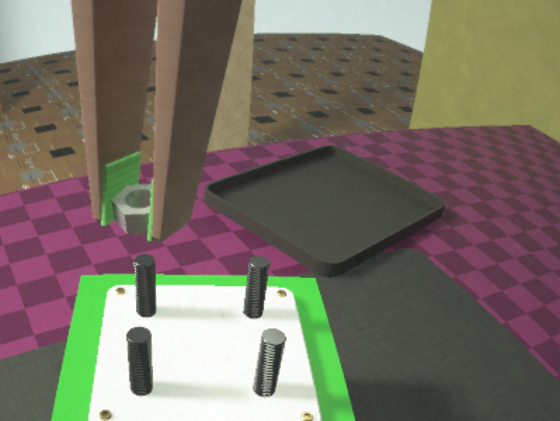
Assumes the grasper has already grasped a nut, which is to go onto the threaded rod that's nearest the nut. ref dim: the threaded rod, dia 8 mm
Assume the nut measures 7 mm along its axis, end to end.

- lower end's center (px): [142, 219]
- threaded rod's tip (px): [138, 334]
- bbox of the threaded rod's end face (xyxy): [126, 326, 151, 342]
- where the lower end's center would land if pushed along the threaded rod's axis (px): [146, 327]
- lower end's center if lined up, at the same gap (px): [133, 225]
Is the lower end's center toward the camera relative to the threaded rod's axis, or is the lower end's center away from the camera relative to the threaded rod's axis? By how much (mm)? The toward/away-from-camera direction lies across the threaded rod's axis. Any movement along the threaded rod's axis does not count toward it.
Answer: away, 3.0 mm
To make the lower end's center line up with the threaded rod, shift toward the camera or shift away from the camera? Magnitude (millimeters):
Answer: toward, 3.0 mm
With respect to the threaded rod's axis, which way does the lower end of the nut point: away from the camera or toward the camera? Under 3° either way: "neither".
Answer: away
